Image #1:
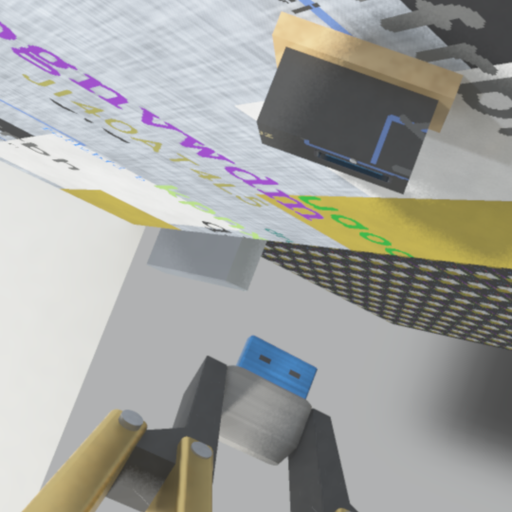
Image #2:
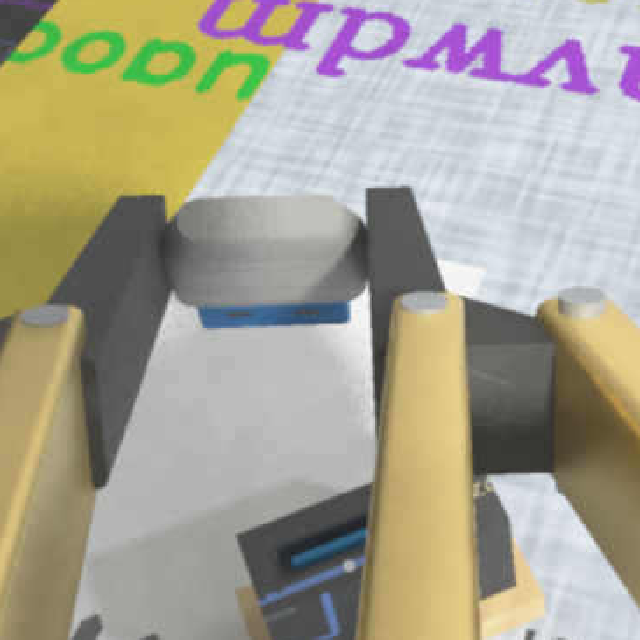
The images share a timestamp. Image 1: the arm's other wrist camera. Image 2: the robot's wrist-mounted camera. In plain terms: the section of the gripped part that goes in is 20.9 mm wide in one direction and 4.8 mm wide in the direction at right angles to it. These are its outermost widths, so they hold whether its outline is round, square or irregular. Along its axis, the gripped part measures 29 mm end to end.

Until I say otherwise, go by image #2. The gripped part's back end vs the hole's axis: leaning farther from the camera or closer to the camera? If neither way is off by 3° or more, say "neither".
closer

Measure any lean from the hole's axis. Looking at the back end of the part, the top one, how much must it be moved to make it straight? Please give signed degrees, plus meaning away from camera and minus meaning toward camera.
+18°

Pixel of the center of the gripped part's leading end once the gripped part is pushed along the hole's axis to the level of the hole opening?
[331, 520]

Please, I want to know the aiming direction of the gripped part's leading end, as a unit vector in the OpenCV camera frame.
[0.00, 0.48, 0.88]

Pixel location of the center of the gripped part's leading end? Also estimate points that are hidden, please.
[276, 311]

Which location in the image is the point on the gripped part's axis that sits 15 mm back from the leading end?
[268, 265]

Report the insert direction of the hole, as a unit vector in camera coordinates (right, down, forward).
[0.12, 0.71, 0.69]

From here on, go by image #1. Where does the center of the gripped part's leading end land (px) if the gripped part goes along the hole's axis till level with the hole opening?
[352, 171]

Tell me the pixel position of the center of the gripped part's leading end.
[283, 353]

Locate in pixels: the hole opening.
[352, 166]

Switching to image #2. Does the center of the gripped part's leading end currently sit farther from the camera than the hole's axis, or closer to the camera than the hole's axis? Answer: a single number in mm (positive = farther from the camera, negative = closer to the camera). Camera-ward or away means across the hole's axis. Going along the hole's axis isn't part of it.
4.0

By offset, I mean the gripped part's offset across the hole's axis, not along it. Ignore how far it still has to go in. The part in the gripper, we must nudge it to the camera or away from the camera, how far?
To the camera, 4.0 mm.

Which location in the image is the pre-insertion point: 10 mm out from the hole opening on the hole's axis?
[330, 507]

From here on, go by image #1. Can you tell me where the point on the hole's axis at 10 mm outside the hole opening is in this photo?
[340, 200]

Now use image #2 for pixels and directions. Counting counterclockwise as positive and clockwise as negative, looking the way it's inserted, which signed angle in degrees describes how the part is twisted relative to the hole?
-19°

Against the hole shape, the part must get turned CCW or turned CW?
CCW

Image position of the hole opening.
[338, 540]

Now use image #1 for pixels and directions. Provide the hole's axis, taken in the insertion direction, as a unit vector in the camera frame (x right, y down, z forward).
[0.35, -0.93, 0.08]

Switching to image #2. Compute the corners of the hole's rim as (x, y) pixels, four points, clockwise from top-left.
[273, 551], [392, 504], [403, 529], [283, 577]

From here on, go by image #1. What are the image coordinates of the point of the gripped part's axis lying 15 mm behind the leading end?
[263, 402]

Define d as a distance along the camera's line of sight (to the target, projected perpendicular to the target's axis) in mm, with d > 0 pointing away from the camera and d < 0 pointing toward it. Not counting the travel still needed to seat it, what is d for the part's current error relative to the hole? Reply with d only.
4.0

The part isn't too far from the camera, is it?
Yes, it is.
